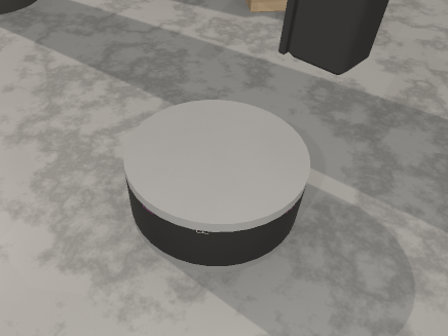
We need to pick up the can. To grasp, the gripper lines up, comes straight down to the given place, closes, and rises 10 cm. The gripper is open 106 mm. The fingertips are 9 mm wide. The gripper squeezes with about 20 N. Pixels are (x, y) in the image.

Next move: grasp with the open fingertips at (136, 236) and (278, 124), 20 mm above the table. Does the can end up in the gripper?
Yes
